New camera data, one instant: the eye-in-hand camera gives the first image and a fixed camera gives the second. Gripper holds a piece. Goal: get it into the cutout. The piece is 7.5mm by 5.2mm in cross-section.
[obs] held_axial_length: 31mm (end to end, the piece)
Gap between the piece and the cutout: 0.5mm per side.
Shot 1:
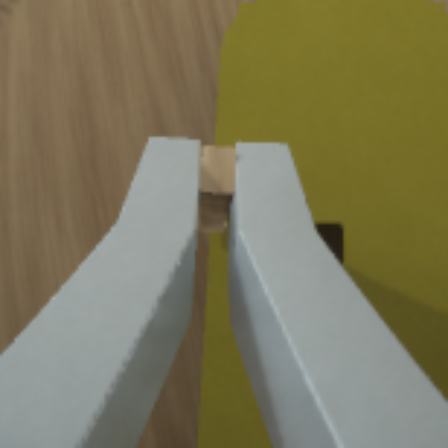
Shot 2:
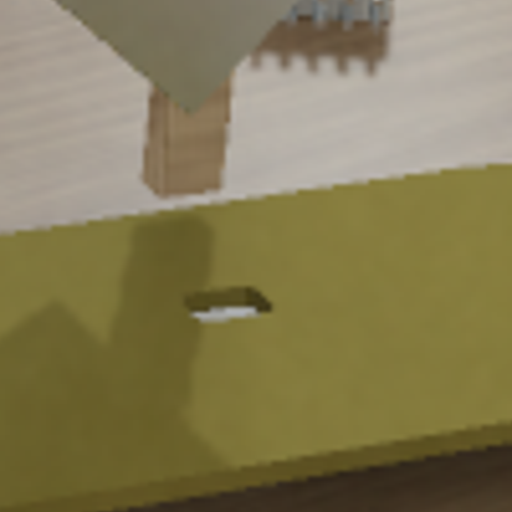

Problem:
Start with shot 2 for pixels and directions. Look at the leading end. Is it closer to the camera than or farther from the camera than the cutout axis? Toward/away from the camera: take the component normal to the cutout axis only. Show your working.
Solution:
Shot 2: leading end at [181, 184], cutout at [227, 303]
Shot 1: leading end at [212, 213], cutout at [328, 243]
Let g be the gap along the axis, d the offset away from shot 2's camera, and s the offset to the right in shot 2
s ≈ -5.6 mm
In shot 2 it looks 12.2 mm out along the axis: 0.89 g + 0.45 d = 12.2
In shot 1 it looks -20.7 mm across the axis (right is positive): -0.99 d - 0.1 s = -20.7
Solving: g = 2.8 mm, d = 21.5 mm
Answer: Farther
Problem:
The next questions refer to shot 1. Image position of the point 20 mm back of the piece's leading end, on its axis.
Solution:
[215, 187]
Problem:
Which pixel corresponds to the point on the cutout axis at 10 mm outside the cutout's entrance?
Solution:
[335, 233]
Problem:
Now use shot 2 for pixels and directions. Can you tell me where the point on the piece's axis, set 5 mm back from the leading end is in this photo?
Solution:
[185, 141]
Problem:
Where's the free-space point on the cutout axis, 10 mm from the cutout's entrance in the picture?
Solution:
[234, 214]
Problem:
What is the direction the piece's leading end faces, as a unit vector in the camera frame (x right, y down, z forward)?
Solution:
[-0.05, 0.88, 0.47]
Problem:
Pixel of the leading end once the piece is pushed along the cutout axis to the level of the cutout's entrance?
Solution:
[179, 208]
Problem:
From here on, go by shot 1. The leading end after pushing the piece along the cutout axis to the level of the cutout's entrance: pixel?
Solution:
[212, 216]
